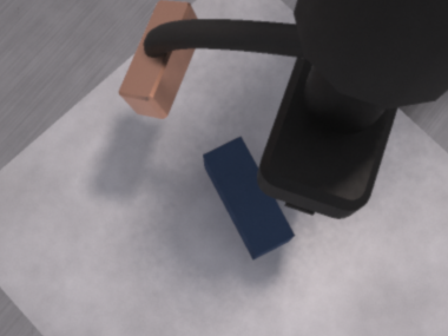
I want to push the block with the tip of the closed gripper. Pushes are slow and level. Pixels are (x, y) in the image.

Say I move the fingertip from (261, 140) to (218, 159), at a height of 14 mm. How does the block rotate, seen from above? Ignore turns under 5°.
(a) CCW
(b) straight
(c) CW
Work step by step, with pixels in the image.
In the image, it goes mostly left.
The center of mass is at (247, 199).
The push's line passes above the center of mass.
Pushing left, above the center of mass, turns it counterclockwise.
Answer: a
